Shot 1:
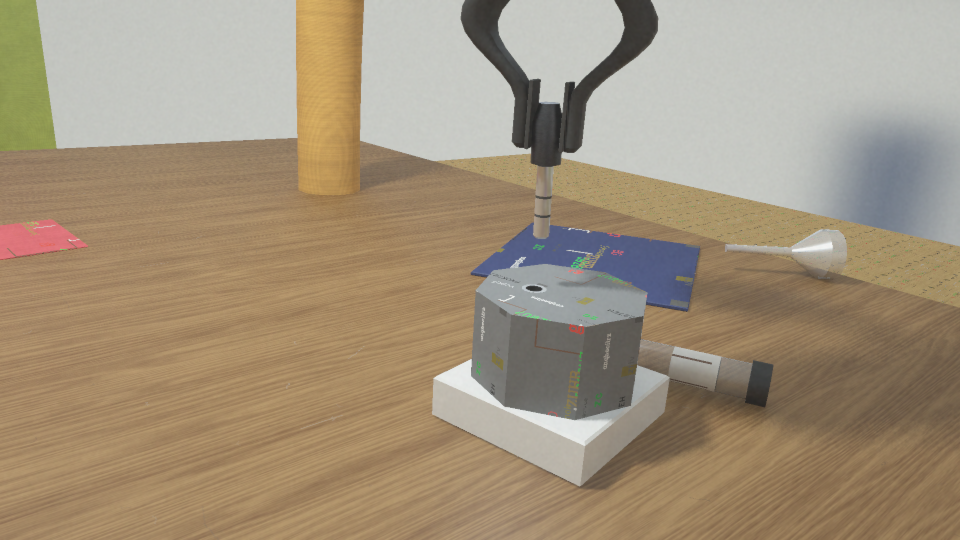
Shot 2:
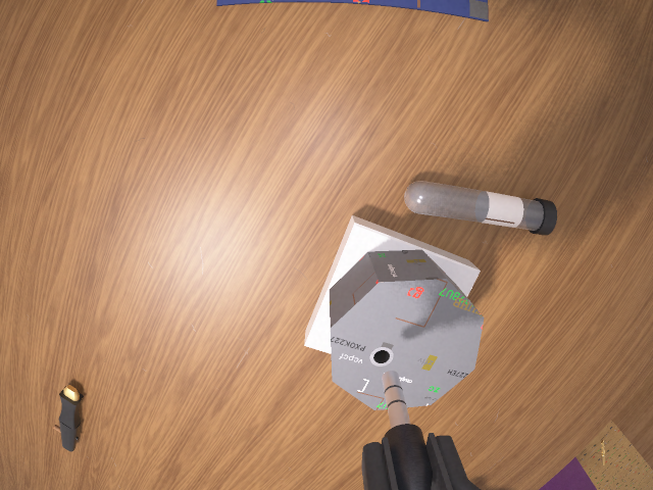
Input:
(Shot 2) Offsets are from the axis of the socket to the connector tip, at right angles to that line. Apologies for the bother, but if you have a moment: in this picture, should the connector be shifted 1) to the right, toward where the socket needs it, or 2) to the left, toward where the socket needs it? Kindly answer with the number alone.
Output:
2
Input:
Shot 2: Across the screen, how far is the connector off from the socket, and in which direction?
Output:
1.3 mm to the right
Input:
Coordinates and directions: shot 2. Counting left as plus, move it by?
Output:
1.3 mm
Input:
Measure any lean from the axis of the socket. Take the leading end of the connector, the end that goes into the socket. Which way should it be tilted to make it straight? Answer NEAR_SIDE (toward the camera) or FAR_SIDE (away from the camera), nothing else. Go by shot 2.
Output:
FAR_SIDE
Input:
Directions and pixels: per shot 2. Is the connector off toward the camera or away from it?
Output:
toward
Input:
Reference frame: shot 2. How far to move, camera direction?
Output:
5.1 mm away from the camera.
